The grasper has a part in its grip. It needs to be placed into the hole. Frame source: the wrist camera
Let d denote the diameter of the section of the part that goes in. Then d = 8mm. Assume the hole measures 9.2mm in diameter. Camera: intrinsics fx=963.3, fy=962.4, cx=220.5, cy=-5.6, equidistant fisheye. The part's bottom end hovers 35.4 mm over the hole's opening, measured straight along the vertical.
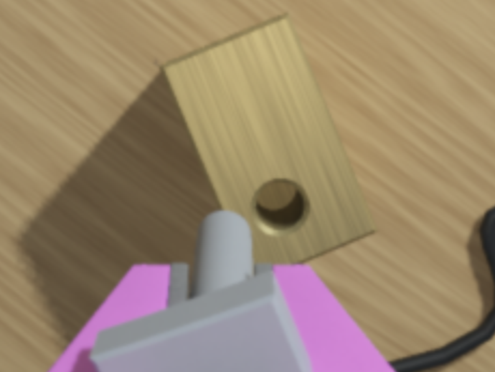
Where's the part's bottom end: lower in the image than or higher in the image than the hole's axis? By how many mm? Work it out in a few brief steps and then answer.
Tip at (224, 234), hole at (280, 207)
Gap along the axis ≈ 35.4 mm
Pushed straight in, it lands at (223, 194)
Its miss has a component of 12.7 px up in the image
Scale that way ≈ 5.29 px/mm
Offset = 12.7 / 5.29 = 2.4 mm
So: 2.4 mm higher
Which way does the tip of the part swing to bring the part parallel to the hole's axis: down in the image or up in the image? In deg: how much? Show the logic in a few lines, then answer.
Tip at (224, 234)
30 mm back along its center line: (221, 312)
If it were straight, that would be at (224, 286)
The difference has a component of 26.3 px down in the image
At about 8.0 px/mm, that's 26.3 / 8.0 = 3.3 mm
Its back end leans asin(3.3 / 30) = 6° that way, so its tip points up in the image
So: 6 degrees down
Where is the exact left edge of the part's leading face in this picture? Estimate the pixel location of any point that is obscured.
(202, 234)
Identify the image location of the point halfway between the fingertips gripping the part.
(221, 280)
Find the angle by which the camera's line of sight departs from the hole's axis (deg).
11
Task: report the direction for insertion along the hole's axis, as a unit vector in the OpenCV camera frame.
[0.00, 0.04, 1.00]
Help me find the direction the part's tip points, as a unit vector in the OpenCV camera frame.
[0.01, -0.07, 1.00]
